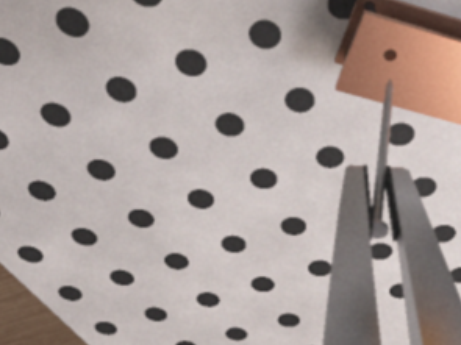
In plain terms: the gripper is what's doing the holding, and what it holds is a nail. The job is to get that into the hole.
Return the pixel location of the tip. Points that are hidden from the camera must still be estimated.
[390, 78]
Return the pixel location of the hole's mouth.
[390, 55]
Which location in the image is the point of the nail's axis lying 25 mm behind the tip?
[385, 124]
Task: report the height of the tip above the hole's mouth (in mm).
18.1
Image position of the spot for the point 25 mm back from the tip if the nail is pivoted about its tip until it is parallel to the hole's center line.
[397, 118]
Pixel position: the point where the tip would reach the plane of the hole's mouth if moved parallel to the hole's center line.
[385, 55]
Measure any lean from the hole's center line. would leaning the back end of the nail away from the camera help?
no
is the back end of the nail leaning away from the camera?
yes
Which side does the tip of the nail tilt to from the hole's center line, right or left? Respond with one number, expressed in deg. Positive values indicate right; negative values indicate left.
9.8
